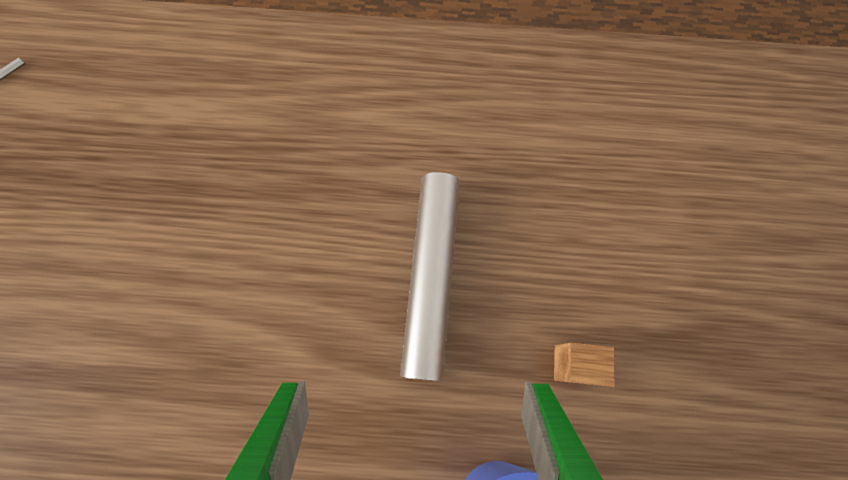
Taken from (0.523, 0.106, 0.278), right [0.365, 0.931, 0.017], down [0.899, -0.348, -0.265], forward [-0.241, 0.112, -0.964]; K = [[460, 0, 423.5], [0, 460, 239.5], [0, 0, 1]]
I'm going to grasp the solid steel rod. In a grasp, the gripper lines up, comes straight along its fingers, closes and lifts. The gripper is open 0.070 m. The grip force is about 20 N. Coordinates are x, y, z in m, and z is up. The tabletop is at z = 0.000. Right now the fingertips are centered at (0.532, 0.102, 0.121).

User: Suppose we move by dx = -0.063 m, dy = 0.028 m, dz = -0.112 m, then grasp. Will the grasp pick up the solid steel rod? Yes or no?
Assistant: Yes
